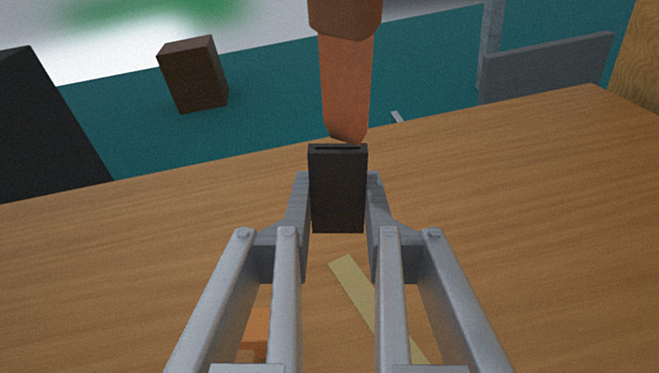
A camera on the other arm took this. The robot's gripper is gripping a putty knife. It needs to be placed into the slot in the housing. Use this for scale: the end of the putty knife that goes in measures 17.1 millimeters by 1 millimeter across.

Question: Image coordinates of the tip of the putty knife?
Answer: x=345, y=141

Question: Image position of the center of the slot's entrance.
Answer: x=337, y=148

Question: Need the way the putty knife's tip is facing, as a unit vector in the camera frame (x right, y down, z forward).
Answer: [0.04, 0.60, 0.80]

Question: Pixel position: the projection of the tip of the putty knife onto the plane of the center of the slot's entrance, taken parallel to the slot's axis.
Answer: x=345, y=149

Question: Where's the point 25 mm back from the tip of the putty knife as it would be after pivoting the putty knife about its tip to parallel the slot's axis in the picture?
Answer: x=345, y=78

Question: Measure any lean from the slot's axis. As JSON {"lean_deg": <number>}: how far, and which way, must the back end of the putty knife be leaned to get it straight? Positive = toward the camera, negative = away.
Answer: {"lean_deg": -15}

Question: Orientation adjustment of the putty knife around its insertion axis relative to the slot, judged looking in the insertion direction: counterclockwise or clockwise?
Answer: counterclockwise

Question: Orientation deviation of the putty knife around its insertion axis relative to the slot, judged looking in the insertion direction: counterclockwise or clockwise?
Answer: clockwise

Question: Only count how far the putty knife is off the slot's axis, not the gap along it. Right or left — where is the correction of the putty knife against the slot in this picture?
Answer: Left

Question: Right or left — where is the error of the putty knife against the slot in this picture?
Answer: Right

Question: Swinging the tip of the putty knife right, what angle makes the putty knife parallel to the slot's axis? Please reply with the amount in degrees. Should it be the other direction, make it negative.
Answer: -1
